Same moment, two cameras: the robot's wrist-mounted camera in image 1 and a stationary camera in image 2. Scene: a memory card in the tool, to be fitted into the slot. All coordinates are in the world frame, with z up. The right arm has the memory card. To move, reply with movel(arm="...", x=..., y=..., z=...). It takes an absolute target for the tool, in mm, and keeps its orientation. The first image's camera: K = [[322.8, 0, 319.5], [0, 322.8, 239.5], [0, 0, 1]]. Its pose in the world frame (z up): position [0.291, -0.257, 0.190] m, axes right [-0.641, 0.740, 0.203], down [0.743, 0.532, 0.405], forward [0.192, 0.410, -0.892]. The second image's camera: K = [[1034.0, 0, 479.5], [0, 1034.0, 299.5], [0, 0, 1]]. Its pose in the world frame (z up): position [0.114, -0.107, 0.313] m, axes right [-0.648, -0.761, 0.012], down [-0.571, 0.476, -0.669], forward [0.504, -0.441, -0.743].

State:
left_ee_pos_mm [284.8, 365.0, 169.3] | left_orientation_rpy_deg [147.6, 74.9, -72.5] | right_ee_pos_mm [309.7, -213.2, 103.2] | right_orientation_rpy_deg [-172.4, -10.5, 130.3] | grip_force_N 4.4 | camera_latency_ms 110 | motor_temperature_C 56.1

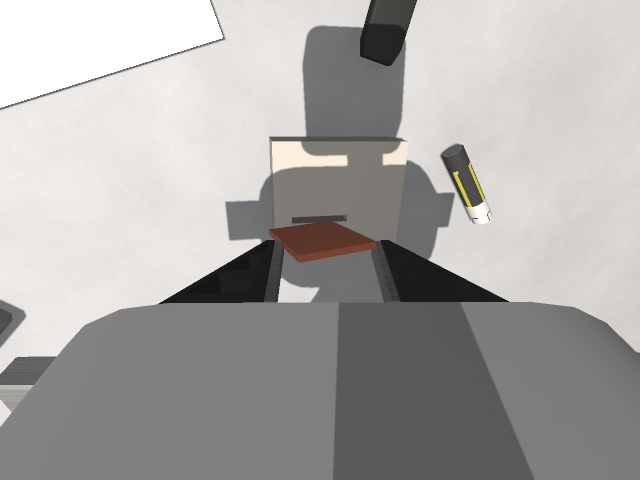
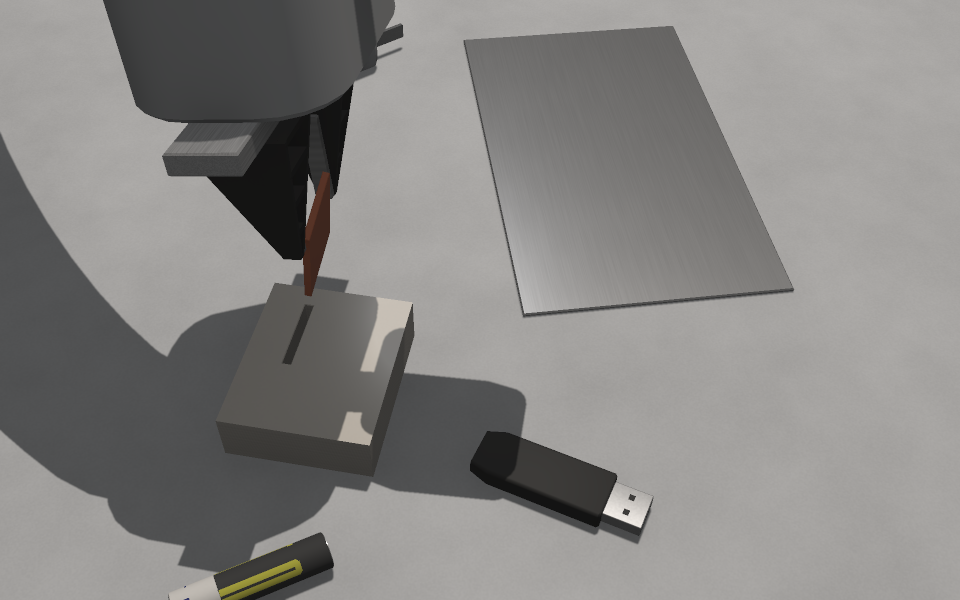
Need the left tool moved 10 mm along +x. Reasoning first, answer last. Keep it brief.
Now at [284.8, 365.0, 169.3]
Move by [10.0, 0.0, 0.0]
x: 284.8 + 10.0 = 294.8
y: 365.0 + 0.0 = 365.0
z: 169.3 + 0.0 = 169.3
So: movel(arm="left", x=294.8, y=365.0, z=169.3)

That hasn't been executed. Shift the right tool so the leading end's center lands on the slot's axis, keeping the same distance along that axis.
movel(arm="right", x=306.5, y=-200.8, z=103.2)
